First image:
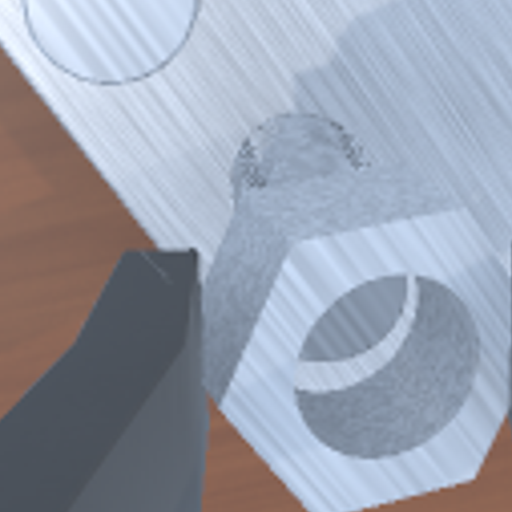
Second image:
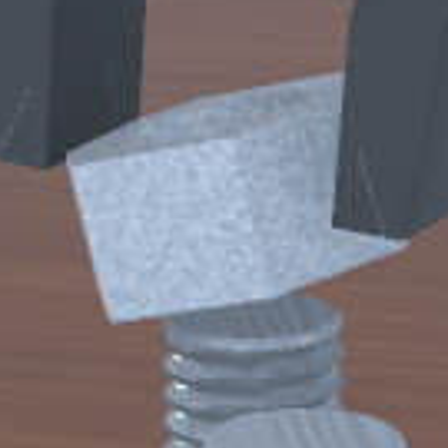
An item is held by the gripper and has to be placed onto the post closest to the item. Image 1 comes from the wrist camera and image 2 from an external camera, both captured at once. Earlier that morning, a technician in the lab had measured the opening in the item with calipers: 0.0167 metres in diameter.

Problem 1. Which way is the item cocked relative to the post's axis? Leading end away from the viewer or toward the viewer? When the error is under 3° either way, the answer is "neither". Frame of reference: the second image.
toward
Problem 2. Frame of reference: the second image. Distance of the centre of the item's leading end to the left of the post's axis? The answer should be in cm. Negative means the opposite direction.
0.0
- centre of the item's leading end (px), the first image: (333, 308)
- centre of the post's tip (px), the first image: (327, 290)
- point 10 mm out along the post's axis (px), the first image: (339, 337)
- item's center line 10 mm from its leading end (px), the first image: (373, 351)
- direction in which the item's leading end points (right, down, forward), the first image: [-0.35, -0.31, 0.88]
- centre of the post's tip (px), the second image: (251, 313)
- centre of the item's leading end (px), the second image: (250, 272)
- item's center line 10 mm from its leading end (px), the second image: (223, 158)
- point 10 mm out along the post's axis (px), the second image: (251, 199)
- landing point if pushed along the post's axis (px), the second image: (251, 313)
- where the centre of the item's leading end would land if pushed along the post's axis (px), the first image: (328, 291)
